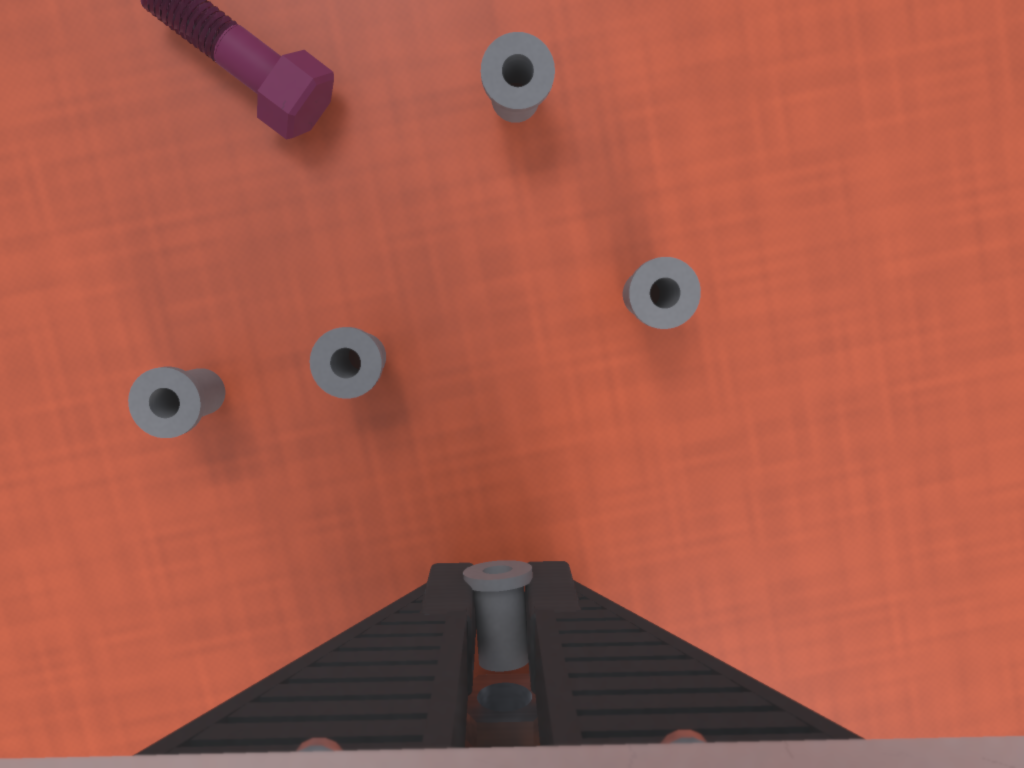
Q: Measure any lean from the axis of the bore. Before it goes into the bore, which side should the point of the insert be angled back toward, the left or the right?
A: It should be angled back toward the left.
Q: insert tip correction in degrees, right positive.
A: -3
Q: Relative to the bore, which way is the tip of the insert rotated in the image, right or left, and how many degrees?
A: Right, 3 degrees
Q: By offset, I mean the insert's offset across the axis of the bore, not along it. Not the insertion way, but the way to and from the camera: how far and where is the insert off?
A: 4 mm too far from the camera
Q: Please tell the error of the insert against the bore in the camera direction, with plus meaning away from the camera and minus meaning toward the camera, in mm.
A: +4 mm
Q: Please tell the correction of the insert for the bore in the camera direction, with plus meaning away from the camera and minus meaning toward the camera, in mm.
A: -4 mm
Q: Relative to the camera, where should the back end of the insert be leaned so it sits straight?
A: Toward the camera
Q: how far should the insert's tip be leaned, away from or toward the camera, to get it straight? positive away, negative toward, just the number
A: +5°
